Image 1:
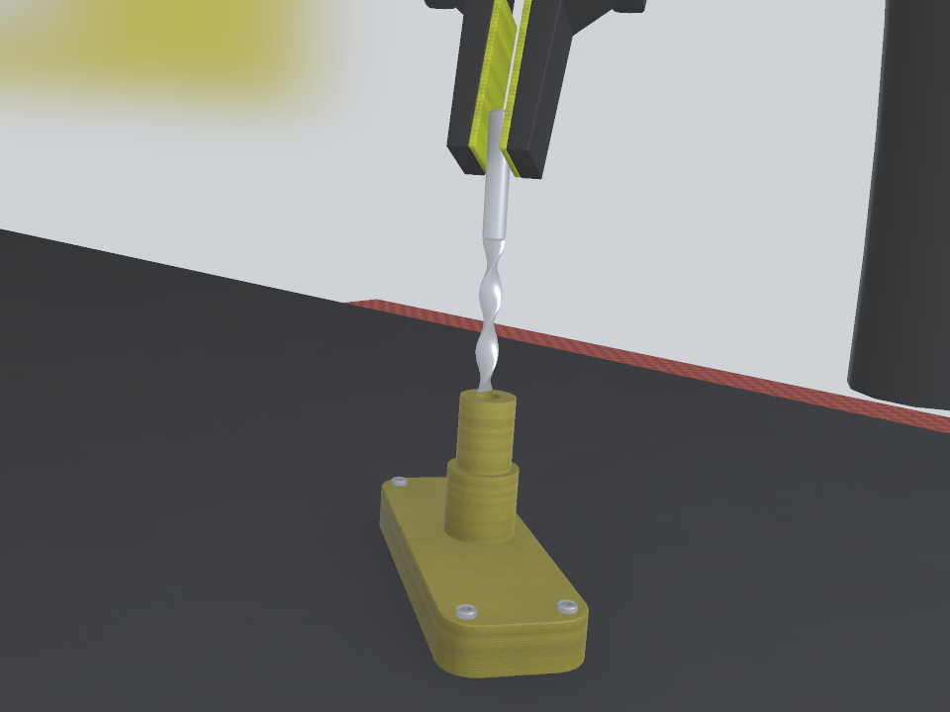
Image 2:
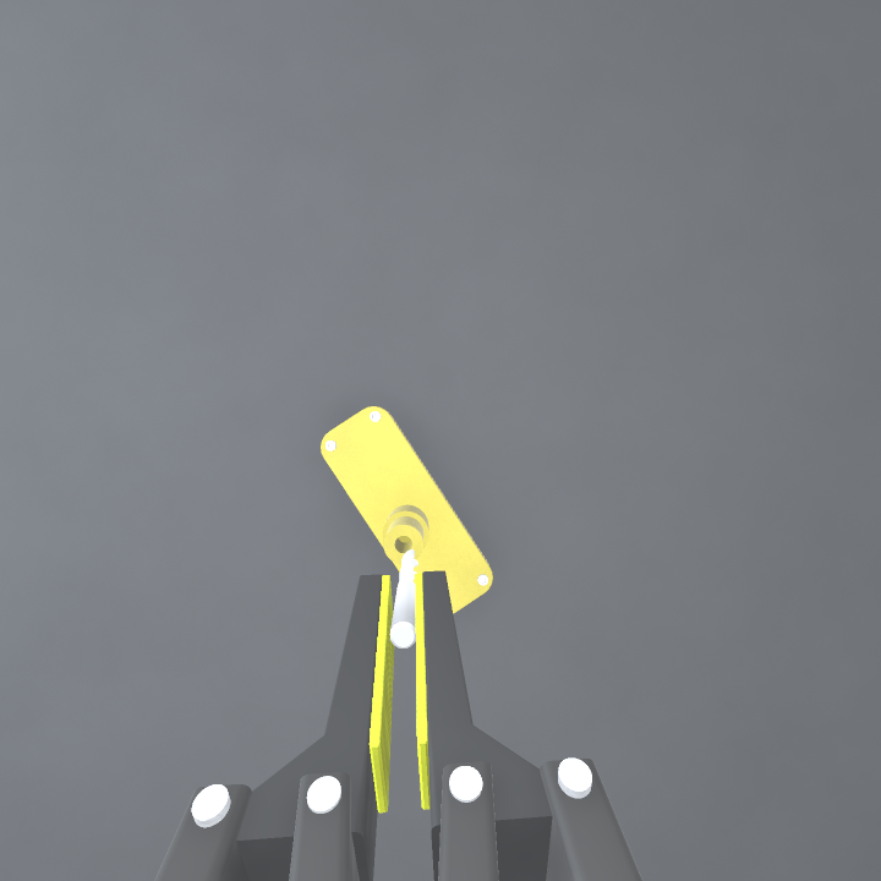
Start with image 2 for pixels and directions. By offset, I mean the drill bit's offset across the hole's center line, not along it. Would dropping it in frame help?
No

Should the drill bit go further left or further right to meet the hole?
left

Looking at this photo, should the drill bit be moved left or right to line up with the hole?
It should be moved left.
